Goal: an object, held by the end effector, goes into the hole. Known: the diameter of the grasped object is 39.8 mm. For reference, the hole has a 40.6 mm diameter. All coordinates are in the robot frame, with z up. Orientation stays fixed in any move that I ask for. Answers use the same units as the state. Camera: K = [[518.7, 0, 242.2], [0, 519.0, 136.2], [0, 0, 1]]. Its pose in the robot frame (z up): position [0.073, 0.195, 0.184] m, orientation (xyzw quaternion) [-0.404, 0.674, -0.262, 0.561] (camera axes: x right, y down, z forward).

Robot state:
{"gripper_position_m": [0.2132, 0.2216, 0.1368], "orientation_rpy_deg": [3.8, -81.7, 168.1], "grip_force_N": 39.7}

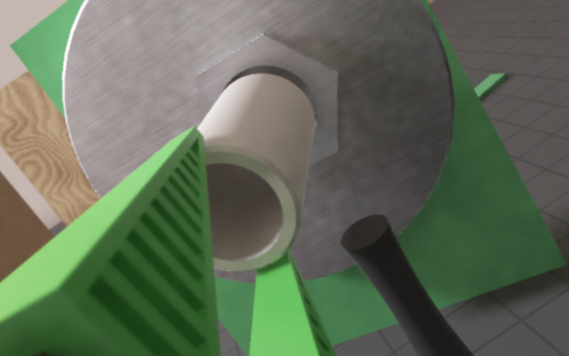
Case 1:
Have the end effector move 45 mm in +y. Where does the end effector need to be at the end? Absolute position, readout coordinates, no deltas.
[0.2132, 0.2666, 0.1368]

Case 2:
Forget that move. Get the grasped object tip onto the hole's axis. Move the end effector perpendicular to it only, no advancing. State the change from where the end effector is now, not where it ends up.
[0.0000, -0.0001, 0.0003]
